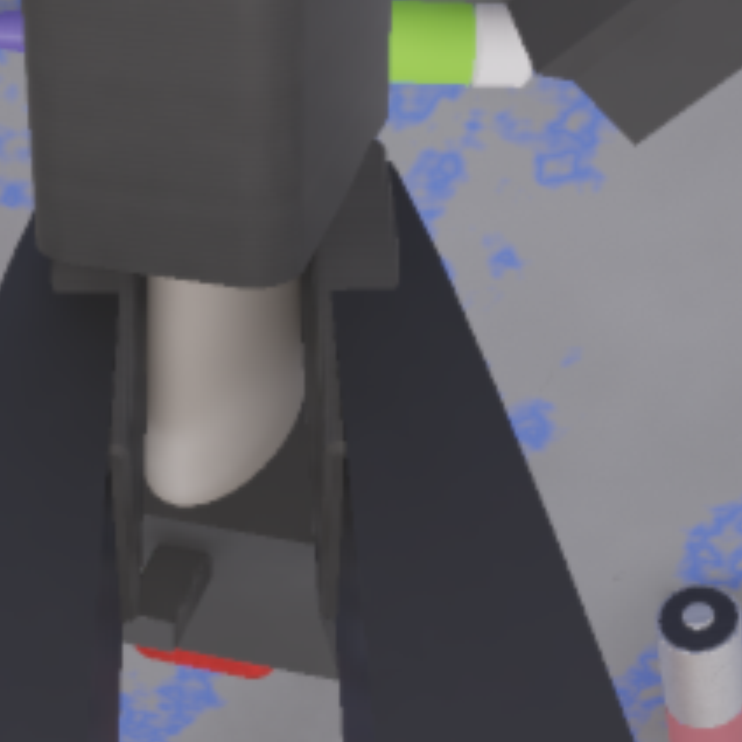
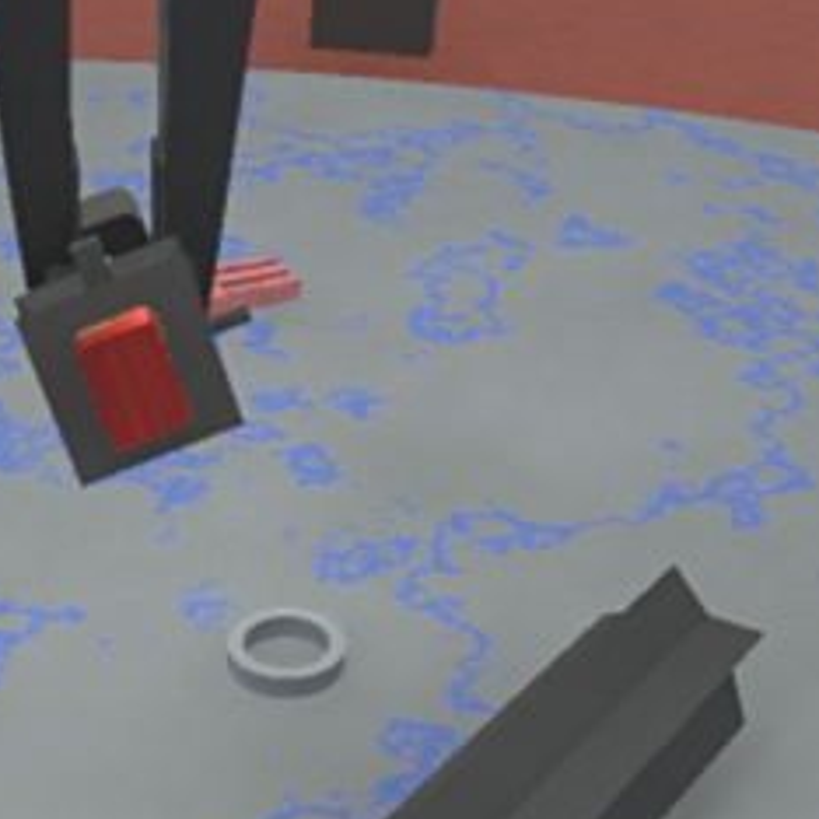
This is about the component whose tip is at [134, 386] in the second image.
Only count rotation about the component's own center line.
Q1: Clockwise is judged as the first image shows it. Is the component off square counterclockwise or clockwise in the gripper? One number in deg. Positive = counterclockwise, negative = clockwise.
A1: -18
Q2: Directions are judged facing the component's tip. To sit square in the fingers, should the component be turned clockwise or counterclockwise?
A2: Clockwise
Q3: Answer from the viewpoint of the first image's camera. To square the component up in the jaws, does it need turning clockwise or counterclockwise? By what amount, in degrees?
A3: Counterclockwise, 18 degrees
